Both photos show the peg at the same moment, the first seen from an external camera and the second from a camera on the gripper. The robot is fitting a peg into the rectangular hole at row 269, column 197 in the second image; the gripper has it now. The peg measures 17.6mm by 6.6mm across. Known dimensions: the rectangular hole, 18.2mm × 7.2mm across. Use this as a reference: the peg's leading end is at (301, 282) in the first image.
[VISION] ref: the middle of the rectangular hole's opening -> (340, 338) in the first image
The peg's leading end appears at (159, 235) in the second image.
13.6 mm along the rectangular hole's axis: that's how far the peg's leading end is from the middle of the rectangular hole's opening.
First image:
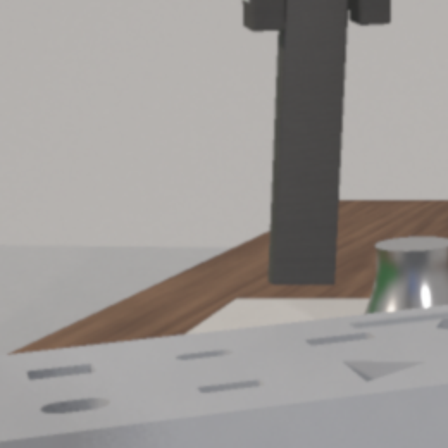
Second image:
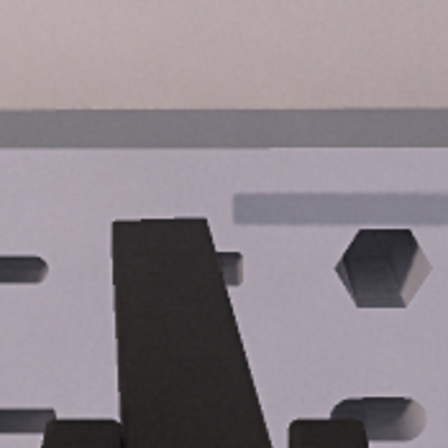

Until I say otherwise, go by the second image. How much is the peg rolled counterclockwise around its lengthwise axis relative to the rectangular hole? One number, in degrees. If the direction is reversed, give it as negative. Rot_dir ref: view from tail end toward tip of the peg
0
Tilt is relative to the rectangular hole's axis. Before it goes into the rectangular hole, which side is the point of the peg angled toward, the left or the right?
It's angled toward the left.
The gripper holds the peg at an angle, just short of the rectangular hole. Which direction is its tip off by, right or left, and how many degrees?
Left, 6 degrees
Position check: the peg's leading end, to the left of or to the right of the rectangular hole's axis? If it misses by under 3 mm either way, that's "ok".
left
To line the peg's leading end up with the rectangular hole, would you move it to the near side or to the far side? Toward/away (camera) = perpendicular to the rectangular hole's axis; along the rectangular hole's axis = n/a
far side
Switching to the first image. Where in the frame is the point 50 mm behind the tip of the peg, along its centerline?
(309, 96)
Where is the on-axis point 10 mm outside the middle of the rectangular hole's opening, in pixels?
(338, 302)
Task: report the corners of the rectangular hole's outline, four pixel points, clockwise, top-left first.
(303, 339), (369, 332), (377, 337), (310, 345)
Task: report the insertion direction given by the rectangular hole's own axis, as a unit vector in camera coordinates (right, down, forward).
[0.05, 0.98, 0.20]
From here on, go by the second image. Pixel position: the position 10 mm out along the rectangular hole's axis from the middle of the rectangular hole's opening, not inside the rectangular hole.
(196, 291)
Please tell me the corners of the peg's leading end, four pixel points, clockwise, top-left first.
(110, 220), (207, 216), (207, 250), (111, 254)
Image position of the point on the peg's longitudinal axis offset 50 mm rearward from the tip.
(182, 374)
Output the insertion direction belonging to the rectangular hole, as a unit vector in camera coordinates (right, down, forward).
[0.00, -0.22, 0.98]
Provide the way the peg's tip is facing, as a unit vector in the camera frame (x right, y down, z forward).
[-0.10, -0.22, 0.97]
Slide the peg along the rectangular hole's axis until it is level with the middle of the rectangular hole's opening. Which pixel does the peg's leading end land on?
(162, 208)
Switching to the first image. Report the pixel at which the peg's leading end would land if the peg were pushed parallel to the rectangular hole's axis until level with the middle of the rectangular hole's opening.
(304, 331)
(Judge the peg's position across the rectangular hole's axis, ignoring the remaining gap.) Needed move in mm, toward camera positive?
10.6 mm
